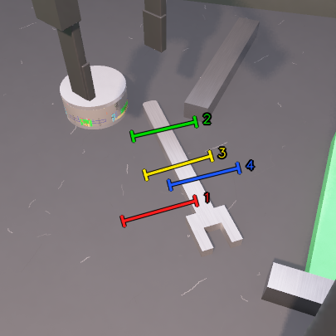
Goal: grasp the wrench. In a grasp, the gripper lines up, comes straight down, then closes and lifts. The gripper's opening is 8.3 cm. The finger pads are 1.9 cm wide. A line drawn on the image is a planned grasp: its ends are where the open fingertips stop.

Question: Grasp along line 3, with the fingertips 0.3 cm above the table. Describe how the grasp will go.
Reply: It's held firmly, and lifts cleanly.
